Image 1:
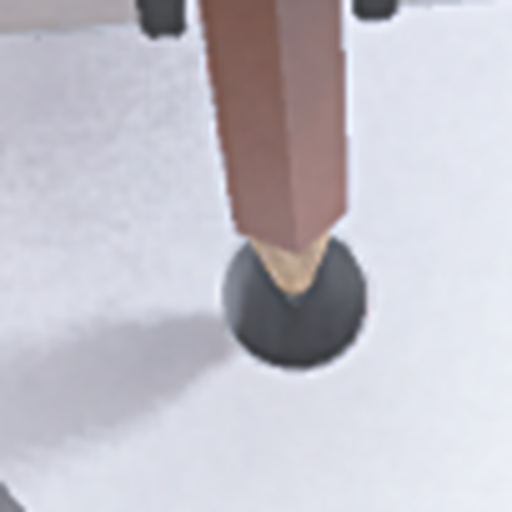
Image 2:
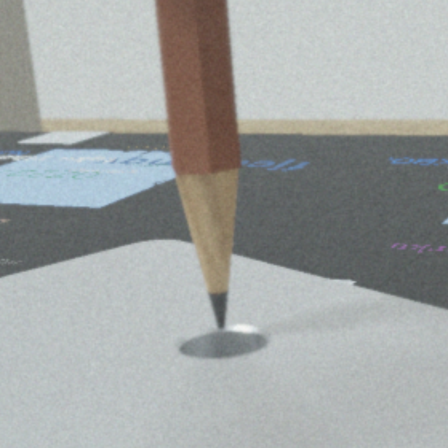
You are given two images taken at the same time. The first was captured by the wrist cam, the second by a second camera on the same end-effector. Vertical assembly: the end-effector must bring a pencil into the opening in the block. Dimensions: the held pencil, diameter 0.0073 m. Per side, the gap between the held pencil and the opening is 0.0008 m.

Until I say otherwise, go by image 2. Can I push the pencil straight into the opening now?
No. Move the pencil 0.8 mm toward the viewer. Then slide it straight in.
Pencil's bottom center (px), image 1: [296, 299]
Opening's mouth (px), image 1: [294, 294]
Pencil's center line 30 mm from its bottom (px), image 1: [274, 71]
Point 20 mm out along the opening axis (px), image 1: [281, 154]
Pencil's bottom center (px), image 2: [221, 328]
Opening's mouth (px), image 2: [223, 341]
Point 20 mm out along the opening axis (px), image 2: [204, 141]
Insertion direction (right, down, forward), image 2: [0.07, 0.93, 0.36]
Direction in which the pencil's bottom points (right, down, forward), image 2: [0.07, 0.93, 0.36]
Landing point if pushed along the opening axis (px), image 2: [222, 339]
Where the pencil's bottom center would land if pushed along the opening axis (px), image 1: [296, 306]
